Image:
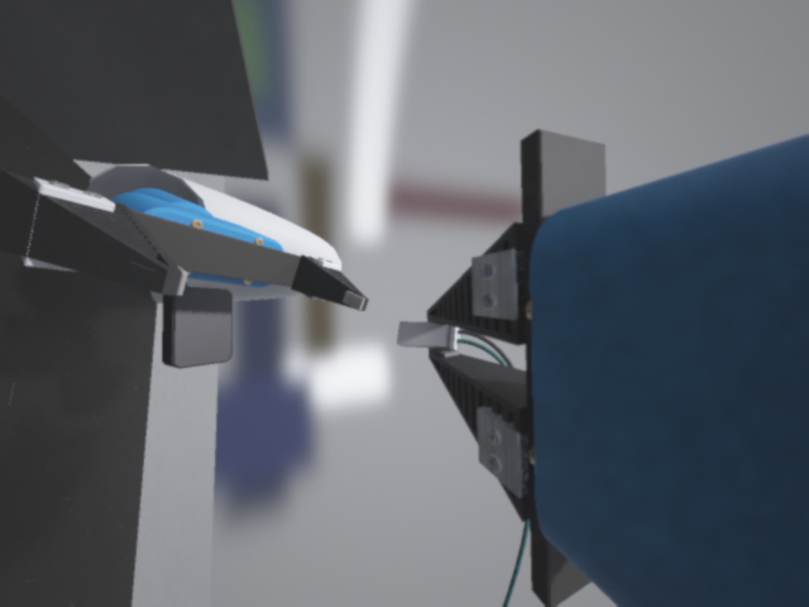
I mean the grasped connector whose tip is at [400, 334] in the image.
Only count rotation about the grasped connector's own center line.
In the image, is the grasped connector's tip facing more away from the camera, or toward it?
away

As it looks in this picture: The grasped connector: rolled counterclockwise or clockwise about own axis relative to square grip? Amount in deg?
24 degrees clockwise

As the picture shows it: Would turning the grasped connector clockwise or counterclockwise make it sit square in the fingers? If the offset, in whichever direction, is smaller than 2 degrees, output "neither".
counterclockwise

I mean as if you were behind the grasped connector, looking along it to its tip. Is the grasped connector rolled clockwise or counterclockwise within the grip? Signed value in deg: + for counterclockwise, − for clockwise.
-24
